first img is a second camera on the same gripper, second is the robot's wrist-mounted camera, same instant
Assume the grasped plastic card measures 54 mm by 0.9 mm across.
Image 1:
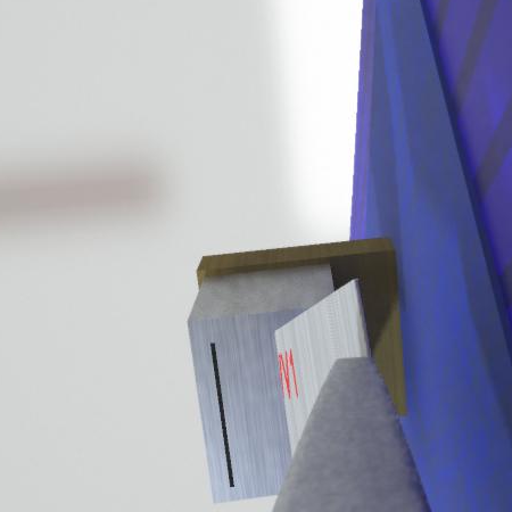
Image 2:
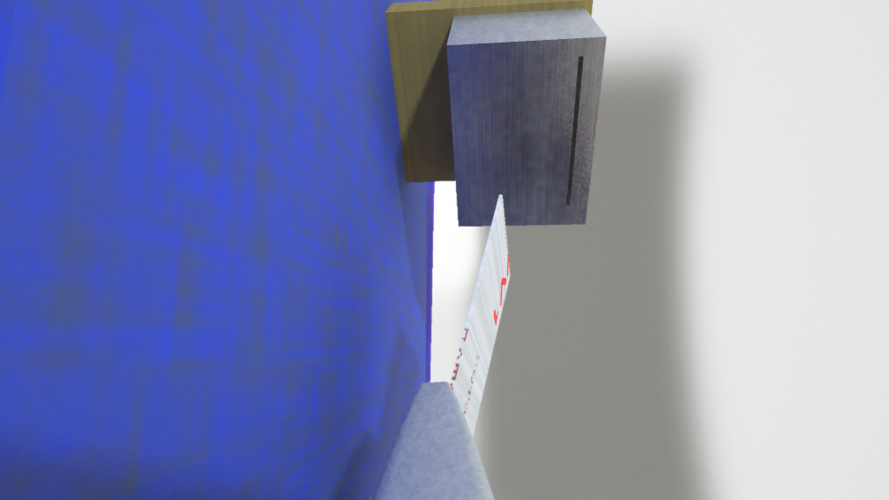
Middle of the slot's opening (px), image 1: (222, 416)
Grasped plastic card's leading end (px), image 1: (289, 427)
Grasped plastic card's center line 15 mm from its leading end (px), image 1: (299, 429)
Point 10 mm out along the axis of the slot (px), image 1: (219, 433)
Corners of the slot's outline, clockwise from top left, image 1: (210, 345), (215, 345), (234, 484), (229, 485)
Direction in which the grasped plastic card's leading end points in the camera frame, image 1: [-0.29, 0.31, 0.91]
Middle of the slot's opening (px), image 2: (574, 137)
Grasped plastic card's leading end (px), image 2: (505, 240)
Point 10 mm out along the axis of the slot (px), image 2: (578, 150)
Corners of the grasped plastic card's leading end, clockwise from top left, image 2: (499, 197), (502, 197), (510, 273), (507, 273)
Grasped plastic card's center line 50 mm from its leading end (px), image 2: (466, 403)
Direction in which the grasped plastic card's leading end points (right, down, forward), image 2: [0.26, -0.88, 0.39]
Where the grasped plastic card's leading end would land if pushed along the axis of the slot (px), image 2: (502, 181)
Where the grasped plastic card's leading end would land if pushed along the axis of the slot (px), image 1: (290, 364)
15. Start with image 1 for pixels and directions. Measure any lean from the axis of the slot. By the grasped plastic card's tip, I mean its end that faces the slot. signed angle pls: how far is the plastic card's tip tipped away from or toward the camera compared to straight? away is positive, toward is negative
+31°
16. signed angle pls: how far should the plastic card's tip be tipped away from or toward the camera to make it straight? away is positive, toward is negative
-31°
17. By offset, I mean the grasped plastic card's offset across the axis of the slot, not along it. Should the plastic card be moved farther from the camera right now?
Yes
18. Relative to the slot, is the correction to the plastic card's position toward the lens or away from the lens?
Away from the lens
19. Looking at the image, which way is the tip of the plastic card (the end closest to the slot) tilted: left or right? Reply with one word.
left
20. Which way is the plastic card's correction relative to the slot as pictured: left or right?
Left
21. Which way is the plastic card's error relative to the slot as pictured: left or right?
Right
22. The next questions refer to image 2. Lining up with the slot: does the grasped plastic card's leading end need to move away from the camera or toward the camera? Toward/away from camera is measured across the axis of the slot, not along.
Toward
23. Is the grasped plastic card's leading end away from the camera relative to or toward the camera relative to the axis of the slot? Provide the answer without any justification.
Away
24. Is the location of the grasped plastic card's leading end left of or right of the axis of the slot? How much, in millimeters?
Left, 27 mm
